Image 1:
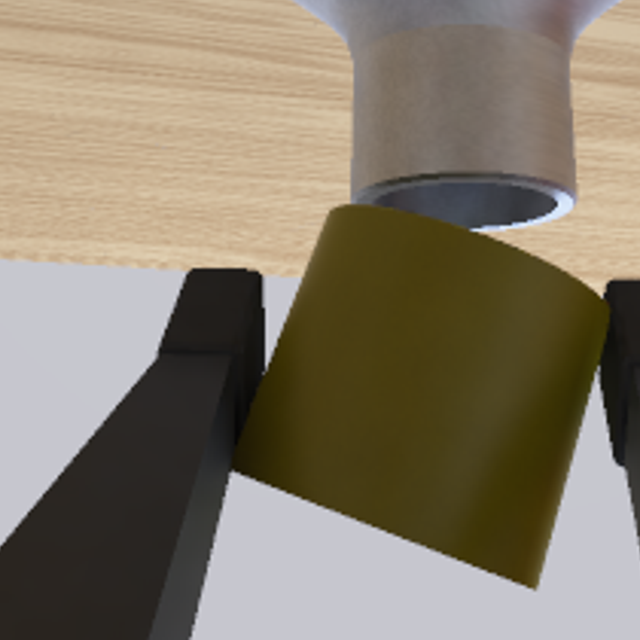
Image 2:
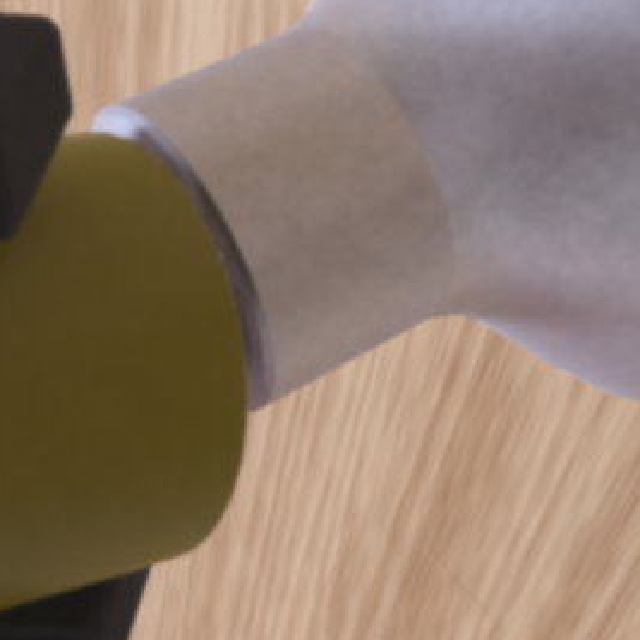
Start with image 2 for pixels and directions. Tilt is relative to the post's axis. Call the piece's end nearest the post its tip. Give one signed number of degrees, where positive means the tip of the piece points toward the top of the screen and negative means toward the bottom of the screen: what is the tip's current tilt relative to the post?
-14
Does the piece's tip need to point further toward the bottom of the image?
No
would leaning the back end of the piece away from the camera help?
yes
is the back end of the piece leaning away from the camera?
no
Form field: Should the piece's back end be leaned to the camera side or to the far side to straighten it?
The back end should be leaned 14° to the far side.
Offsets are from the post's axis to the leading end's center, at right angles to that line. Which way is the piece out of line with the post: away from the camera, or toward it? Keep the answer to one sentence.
It is out of line toward the camera.
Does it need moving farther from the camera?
Yes.
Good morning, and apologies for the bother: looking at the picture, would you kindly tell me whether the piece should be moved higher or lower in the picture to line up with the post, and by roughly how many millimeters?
Higher, by 4.1 mm
